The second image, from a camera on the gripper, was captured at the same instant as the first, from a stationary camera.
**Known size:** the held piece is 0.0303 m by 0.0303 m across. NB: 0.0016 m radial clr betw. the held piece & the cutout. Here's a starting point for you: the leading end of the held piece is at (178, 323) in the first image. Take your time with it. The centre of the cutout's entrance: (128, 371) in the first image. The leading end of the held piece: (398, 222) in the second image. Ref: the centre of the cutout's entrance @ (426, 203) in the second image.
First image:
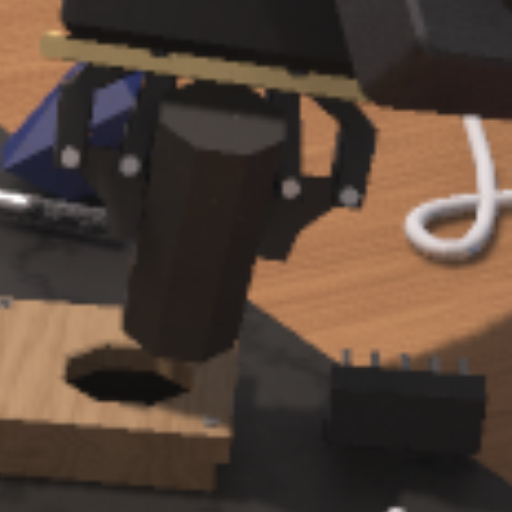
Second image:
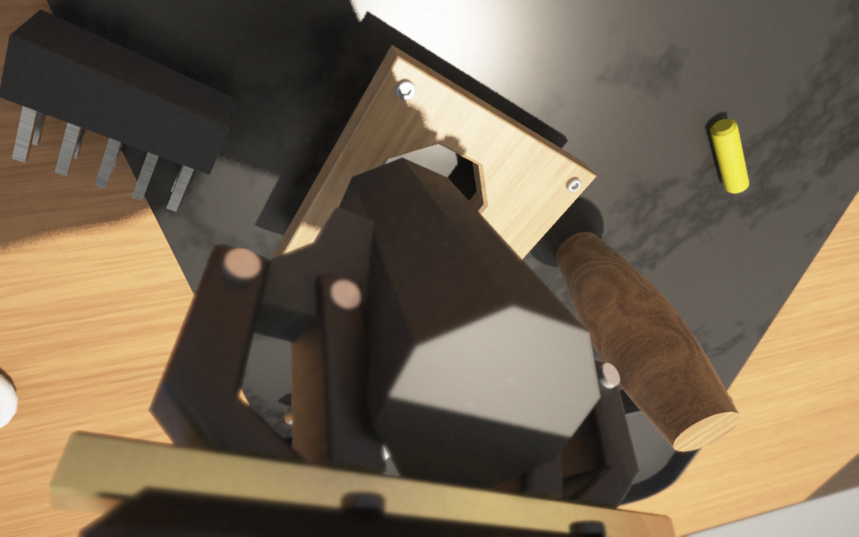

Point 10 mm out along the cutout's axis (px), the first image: (130, 338)
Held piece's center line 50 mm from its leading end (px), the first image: (211, 169)
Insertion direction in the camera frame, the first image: [-0.04, 0.88, 0.48]
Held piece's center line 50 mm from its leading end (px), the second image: (458, 340)
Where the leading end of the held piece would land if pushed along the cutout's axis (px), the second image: (387, 189)
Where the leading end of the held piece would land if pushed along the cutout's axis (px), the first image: (175, 374)
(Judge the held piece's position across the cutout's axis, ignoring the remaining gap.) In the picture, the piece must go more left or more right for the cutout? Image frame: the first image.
More left
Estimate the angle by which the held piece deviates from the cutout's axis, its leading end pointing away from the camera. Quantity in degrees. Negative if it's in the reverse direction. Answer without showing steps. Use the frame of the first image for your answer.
+12
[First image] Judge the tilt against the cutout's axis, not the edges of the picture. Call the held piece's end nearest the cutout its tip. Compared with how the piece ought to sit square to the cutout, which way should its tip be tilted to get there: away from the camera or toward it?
Toward it
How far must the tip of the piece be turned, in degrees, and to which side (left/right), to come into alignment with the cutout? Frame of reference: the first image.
6 degrees, right
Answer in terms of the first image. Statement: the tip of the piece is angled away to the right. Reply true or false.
false
